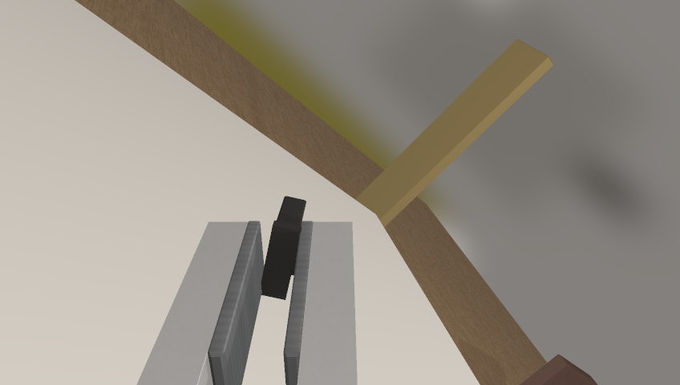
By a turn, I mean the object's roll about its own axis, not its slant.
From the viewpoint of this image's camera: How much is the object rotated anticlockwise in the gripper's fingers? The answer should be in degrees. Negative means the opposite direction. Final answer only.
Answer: -13
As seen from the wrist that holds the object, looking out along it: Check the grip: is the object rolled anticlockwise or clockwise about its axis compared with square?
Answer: Clockwise
